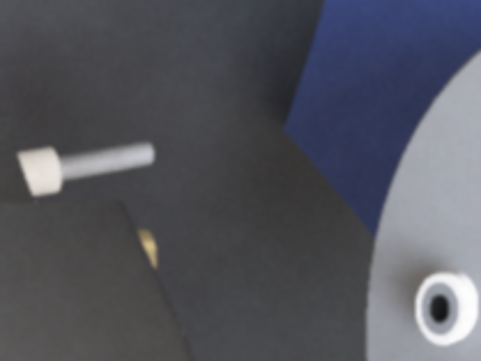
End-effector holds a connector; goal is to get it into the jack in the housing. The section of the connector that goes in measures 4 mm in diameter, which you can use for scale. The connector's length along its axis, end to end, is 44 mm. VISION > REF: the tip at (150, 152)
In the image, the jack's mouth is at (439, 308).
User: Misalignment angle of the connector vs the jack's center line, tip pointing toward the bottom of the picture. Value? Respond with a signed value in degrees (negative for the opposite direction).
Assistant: -7
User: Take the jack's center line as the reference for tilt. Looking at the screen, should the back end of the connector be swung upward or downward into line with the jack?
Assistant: upward
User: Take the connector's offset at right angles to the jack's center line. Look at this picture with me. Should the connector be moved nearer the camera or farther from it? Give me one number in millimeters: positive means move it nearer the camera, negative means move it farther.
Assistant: +29.4 mm
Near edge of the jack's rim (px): (450, 308)
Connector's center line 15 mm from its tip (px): (70, 166)
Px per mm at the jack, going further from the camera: 4.6
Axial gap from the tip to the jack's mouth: 37.1 mm
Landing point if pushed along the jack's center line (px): (312, 144)
